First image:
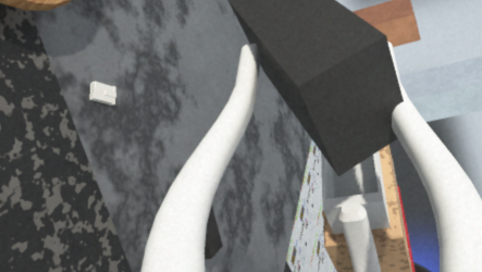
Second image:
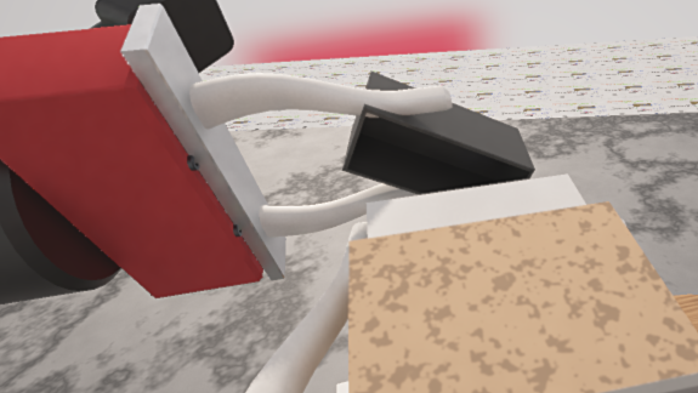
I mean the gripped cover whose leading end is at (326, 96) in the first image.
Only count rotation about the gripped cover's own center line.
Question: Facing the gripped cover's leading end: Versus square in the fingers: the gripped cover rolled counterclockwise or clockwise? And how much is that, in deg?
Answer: clockwise, 25.9°
